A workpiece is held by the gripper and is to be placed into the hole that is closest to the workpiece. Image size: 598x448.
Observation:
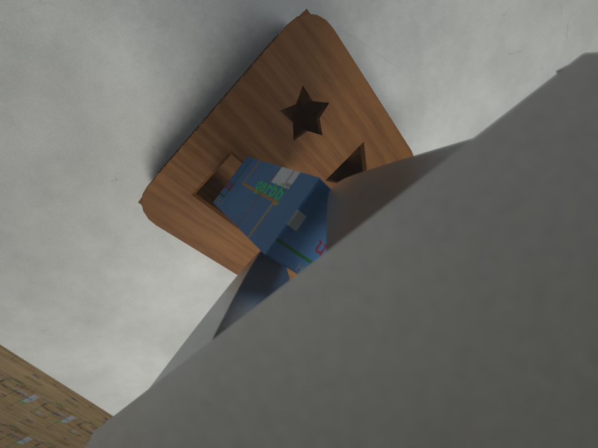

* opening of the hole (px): (234, 192)
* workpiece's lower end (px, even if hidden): (250, 195)
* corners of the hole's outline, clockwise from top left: (231, 154), (270, 189), (237, 224), (195, 194)
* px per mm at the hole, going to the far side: 1.5
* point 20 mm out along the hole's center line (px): (236, 203)
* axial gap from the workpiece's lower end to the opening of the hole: 14.8 mm
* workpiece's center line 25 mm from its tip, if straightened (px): (256, 211)
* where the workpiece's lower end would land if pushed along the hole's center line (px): (248, 187)
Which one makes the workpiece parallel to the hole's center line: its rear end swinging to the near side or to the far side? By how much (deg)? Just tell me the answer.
3 deg to the far side
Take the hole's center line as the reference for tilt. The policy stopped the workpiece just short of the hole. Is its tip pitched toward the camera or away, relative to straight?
Its tip is pitched away from the camera.
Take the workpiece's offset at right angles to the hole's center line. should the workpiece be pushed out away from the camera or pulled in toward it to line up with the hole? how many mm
pushed out away from the camera, 1.2 mm
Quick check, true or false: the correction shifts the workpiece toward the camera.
False
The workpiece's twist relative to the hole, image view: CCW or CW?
CCW
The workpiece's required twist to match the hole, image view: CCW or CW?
CW
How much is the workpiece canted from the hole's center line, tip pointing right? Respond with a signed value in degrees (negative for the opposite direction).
-16
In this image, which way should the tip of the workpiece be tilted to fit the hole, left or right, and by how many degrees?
Right, 16 degrees
